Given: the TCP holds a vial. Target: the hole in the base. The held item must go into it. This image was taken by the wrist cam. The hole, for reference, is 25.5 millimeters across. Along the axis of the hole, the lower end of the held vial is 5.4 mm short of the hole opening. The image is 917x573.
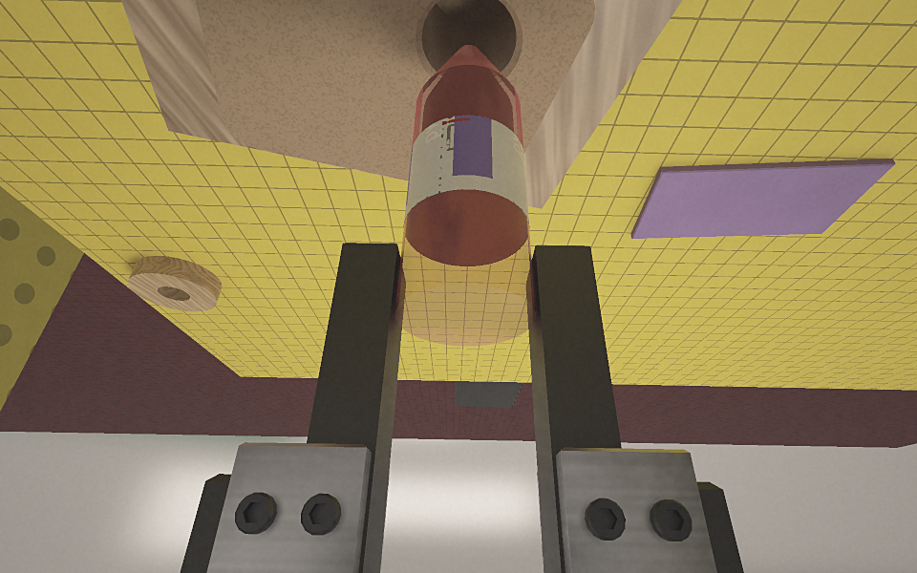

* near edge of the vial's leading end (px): (468, 44)

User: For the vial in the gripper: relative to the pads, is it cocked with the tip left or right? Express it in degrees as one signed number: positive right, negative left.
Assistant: 0.0
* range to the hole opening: 13.6 cm
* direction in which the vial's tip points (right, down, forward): [0.02, -0.87, 0.49]
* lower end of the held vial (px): (468, 56)
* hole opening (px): (468, 45)
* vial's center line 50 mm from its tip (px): (466, 204)

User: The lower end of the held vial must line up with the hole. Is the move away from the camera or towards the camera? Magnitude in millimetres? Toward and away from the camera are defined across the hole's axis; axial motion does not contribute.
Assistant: 0 mm
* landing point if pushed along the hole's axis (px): (468, 44)
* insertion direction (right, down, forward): [0.01, -0.87, 0.49]

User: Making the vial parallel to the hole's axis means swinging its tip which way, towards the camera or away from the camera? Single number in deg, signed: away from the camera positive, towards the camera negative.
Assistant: 0.4
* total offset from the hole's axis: 0 mm
